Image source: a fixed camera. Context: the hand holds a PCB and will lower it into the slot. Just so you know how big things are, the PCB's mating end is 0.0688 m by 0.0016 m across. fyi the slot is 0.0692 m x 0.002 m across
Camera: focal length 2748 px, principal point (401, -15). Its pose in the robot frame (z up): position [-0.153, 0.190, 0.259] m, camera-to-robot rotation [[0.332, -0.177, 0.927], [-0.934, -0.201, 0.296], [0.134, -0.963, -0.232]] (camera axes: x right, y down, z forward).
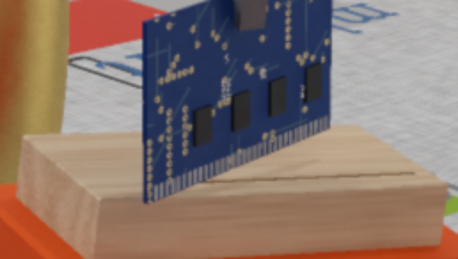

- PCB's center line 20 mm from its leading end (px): (240, 86)
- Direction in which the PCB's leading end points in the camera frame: [-0.02, 0.96, 0.29]
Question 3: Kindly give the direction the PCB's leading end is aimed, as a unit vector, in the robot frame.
[0.09, -0.09, -0.99]
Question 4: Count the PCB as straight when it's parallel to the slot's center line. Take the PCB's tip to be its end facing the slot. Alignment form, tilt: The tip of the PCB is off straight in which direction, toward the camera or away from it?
The tip is off straight by 3.0° away from the camera.
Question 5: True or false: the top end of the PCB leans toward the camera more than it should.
True
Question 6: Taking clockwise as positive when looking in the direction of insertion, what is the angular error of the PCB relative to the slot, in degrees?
-24.1°
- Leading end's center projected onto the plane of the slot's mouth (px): (238, 180)
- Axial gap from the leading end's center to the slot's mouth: 3.9 mm
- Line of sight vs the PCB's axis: 69.7 deg
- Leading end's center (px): (240, 164)
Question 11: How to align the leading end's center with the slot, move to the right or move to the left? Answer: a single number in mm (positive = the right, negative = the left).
13.3
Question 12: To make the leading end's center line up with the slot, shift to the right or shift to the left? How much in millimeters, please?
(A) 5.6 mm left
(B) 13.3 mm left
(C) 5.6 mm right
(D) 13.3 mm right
D
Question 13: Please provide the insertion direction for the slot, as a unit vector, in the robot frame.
[0.00, 0.00, -1.00]
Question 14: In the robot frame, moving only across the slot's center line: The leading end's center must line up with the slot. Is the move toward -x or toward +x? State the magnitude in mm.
10.9 mm +x
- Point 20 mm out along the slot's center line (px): (303, 100)
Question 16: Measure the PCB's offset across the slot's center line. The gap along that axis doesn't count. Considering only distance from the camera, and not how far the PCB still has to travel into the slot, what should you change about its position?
Move it farther from the camera
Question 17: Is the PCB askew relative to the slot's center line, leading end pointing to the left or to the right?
Right
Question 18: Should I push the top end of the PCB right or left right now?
Right
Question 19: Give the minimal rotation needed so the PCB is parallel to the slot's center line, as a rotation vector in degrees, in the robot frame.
[5, 5, 0]
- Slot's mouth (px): (293, 178)
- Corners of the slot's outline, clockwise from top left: (167, 182), (409, 172), (413, 174), (171, 185)
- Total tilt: 7.1 deg
